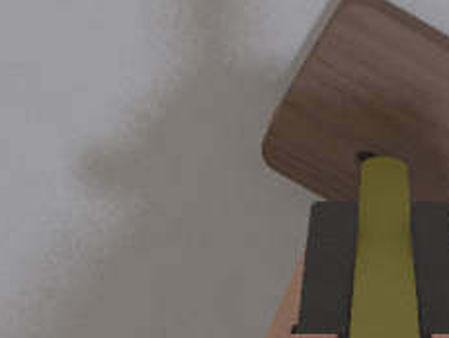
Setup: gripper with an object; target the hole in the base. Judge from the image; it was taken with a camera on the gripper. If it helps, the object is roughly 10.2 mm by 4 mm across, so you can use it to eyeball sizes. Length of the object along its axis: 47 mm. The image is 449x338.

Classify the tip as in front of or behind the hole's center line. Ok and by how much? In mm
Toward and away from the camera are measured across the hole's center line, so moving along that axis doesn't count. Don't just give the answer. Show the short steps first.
Tip at (384, 164), hole at (376, 166)
Gap along the axis ≈ 4.0 mm
Pushed straight in, it lands at (384, 153)
Its miss has a component of 12.6 px toward the viewer
Scale that way ≈ 3.99 px/mm
Offset = 12.6 / 3.99 = 3.2 mm
Final answer: in front, 3.2 mm
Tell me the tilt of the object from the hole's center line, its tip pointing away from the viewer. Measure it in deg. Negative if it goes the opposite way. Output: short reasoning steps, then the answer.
If it were straight, the object would be seen about 34° from end-on
It's seen about 30° from end-on
Its tail end leans 34 - 30 = 4° toward the viewer, so its tip points away from the viewer
Final answer: 4
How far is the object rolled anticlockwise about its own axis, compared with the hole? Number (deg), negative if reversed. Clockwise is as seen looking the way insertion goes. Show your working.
Across its tip, its midline runs from (364, 163) to (404, 165)
Matched to the hole, that would run from (367, 154) to (401, 174)
So it's rolled about 28° anticlockwise
Final answer: 28
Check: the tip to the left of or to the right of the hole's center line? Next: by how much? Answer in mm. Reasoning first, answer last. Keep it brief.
Tip at (384, 164), hole at (376, 166)
Gap along the axis ≈ 4.0 mm
Pushed straight in, it lands at (384, 153)
Its miss has a component of 7.8 px to the right
Scale that way ≈ 4.2 px/mm
Offset = 7.8 / 4.2 = 1.9 mm
Final answer: right, 1.9 mm
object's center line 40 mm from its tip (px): (384, 316)
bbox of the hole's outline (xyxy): [356, 152, 396, 179]
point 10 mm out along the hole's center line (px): (375, 195)
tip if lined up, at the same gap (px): (376, 177)
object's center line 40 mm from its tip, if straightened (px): (384, 332)
